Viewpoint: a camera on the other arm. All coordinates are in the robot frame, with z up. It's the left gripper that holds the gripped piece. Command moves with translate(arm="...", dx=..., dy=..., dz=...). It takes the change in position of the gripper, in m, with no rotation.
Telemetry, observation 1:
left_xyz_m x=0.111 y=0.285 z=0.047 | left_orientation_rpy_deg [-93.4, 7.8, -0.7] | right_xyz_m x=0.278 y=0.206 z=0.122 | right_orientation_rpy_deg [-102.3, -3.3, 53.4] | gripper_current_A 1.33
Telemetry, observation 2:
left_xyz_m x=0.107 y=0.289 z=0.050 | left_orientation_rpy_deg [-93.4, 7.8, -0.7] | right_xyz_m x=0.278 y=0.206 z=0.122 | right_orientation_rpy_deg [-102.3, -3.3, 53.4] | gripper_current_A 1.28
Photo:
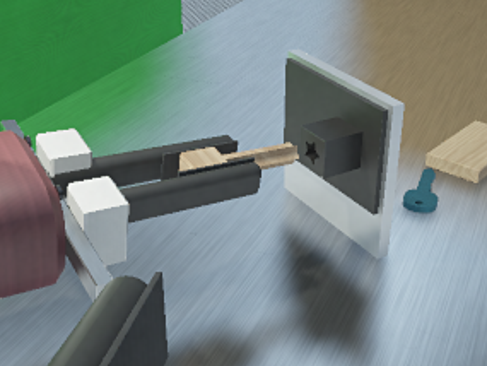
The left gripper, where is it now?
x=0.107 y=0.289 z=0.050
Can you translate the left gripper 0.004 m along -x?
translate(arm="left", dx=-0.004, dy=0.000, dz=0.000)
